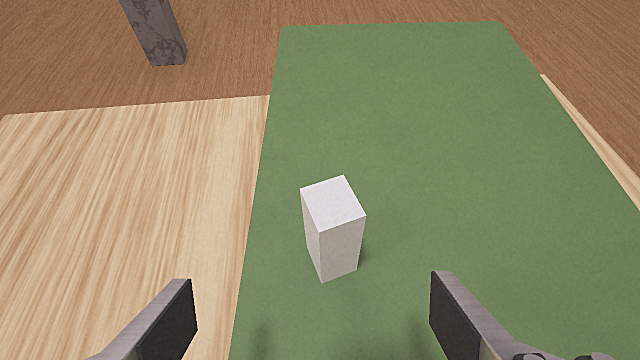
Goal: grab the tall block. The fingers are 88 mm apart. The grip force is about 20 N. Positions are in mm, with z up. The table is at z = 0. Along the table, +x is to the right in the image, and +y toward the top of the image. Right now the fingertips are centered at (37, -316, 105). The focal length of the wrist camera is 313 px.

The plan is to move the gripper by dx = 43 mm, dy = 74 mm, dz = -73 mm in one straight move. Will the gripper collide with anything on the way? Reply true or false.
true

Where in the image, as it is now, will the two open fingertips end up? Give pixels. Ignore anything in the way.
(317, 226) and (442, 223)

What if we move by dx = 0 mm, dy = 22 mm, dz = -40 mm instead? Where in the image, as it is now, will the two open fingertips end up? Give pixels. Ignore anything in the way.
(231, 282) and (401, 277)

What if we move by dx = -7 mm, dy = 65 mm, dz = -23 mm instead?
(225, 197) and (382, 193)

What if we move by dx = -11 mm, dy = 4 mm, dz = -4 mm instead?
(172, 297) and (396, 290)

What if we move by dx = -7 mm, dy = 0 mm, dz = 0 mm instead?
(175, 304) and (409, 297)

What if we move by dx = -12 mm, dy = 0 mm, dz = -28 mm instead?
(188, 323) and (385, 317)

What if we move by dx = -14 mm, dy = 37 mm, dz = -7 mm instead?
(188, 228) and (377, 222)

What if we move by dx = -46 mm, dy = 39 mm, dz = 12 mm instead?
(98, 201) and (306, 194)

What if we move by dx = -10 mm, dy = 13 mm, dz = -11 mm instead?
(188, 280) and (393, 274)
